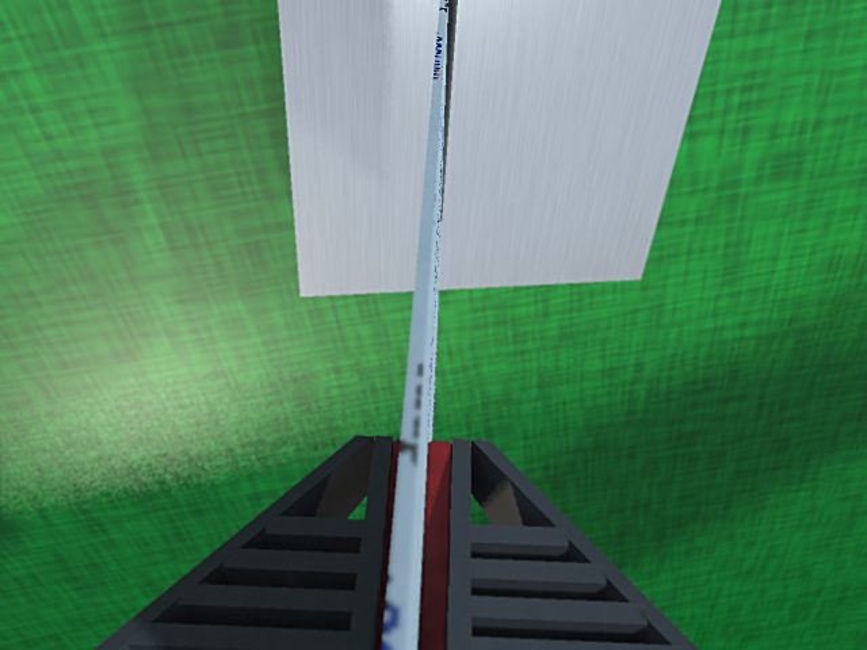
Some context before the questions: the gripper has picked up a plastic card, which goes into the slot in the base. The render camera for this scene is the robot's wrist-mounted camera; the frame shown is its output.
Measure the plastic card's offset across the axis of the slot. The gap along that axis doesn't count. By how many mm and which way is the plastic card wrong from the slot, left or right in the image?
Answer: 5.1 mm left

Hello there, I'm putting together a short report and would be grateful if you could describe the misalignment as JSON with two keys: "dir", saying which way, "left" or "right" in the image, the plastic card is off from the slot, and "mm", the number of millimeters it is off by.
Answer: {"dir": "left", "mm": 5.1}

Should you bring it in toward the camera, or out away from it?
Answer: Out away from it

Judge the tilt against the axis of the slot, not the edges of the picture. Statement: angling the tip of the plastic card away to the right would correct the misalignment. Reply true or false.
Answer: false

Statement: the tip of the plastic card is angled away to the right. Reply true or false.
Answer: true

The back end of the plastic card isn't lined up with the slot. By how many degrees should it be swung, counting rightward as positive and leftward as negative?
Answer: +8°

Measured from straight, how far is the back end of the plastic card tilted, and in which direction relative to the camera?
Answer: 8°, toward the camera

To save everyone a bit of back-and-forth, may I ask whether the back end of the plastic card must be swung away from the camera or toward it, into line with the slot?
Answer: Away
